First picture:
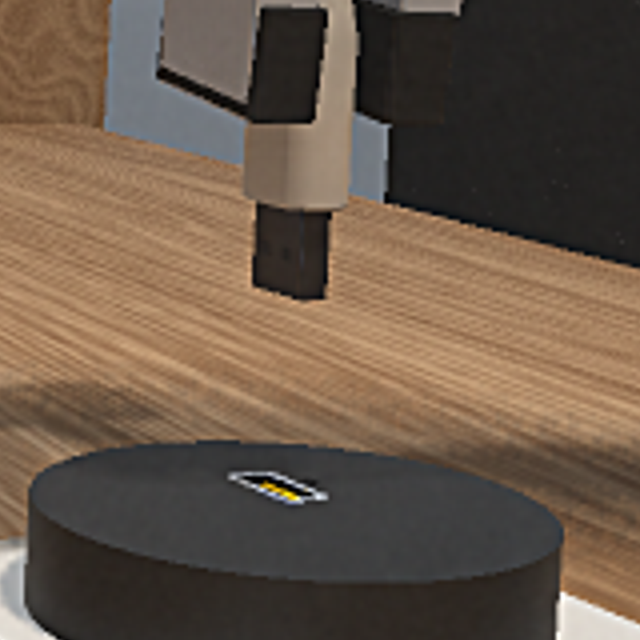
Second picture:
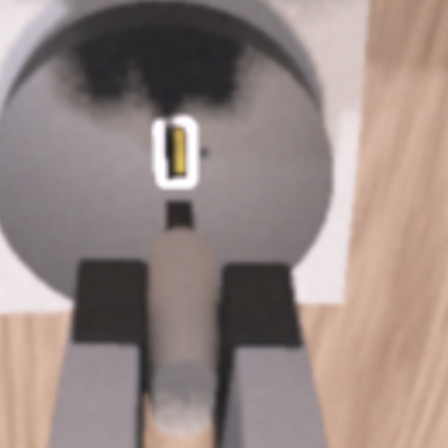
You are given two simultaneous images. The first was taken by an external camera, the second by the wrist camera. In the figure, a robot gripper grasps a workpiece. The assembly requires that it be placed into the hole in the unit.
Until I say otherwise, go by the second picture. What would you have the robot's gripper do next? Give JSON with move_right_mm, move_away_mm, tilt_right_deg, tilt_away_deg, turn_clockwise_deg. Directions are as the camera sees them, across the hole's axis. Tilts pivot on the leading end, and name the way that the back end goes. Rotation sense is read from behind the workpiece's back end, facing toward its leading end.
{"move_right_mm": 0.1, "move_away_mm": 0.0, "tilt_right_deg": 0, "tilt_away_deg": 0, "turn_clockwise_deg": -4}

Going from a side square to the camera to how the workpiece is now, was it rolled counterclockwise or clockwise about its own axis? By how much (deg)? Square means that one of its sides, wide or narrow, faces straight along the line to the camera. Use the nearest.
4 deg clockwise
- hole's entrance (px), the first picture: (277, 486)
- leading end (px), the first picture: (288, 293)
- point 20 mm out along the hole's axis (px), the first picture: (286, 338)
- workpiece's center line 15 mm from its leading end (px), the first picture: (294, 180)
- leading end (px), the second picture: (177, 229)
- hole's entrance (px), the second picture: (175, 153)
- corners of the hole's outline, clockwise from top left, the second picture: (161, 124), (188, 123), (189, 181), (163, 181)
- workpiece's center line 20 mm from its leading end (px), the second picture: (180, 304)
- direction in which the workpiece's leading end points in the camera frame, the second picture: [0.01, -0.66, 0.75]
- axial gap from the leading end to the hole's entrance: 26.0 mm
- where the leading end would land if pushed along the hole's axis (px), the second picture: (175, 153)
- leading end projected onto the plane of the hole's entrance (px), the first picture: (276, 486)

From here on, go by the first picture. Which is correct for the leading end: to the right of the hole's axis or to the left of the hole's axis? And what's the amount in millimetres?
0.1 mm left

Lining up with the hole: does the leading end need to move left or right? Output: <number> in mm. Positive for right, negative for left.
0.1
